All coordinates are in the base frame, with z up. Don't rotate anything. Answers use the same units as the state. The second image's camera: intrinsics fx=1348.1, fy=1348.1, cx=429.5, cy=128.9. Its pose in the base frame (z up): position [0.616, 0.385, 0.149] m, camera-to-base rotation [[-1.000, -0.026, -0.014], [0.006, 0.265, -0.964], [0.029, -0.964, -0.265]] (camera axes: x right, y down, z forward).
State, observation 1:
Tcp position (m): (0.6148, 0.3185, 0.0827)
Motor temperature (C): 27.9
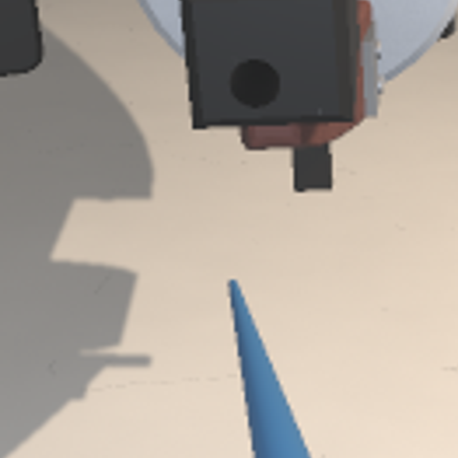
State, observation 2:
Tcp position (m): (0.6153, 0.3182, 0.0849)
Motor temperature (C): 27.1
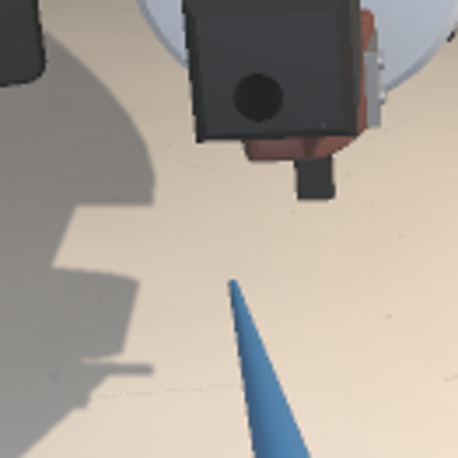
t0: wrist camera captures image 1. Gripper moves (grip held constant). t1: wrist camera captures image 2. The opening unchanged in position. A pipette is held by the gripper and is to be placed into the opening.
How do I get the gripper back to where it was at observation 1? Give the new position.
(0.6148, 0.3185, 0.0827)

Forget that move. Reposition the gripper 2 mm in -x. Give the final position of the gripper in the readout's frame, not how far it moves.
(0.6133, 0.3182, 0.0849)
